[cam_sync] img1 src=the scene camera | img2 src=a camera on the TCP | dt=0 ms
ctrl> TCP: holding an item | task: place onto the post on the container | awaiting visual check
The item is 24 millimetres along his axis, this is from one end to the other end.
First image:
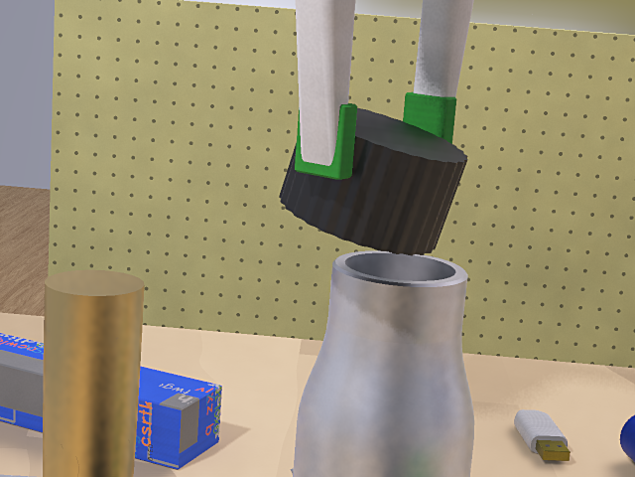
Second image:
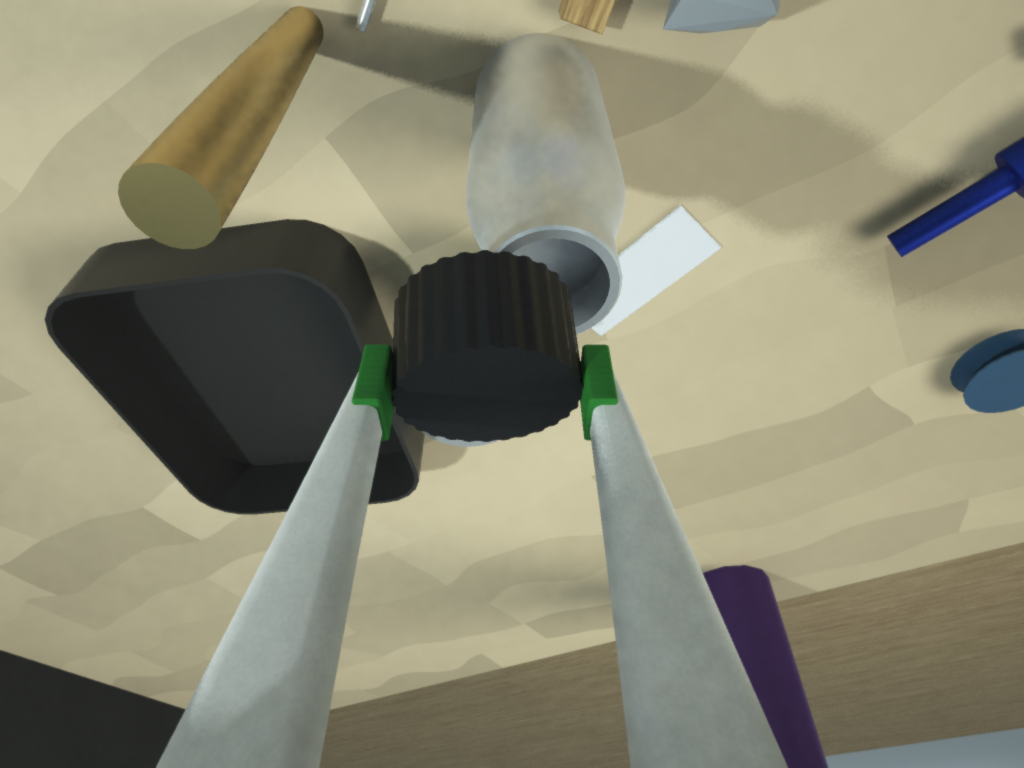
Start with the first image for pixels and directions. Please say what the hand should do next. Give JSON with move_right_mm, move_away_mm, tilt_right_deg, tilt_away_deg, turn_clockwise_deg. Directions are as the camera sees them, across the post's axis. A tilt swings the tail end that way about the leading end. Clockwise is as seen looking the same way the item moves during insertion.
{"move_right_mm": 12.2, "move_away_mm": 12.9, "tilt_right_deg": -14, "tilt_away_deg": 4, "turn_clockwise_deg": 0}
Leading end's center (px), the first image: (357, 220)
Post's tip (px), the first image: (400, 266)
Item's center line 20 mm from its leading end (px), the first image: (382, 147)
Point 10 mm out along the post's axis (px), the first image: (403, 230)
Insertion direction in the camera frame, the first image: [-0.07, 0.97, 0.21]
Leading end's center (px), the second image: (483, 311)
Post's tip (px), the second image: (552, 288)
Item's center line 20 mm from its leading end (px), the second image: (487, 382)
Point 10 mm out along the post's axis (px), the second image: (554, 312)
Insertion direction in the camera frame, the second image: [0.00, -0.71, 0.70]
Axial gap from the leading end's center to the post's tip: 14.1 mm
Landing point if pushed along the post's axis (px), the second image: (484, 276)
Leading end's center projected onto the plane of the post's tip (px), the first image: (353, 273)

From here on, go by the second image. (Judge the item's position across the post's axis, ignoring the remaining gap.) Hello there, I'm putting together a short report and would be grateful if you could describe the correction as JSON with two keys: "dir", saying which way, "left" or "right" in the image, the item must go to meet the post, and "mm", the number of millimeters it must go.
{"dir": "right", "mm": 17.2}

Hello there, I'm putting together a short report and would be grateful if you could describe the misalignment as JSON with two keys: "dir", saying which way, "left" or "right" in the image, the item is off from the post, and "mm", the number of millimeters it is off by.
{"dir": "left", "mm": 17.2}
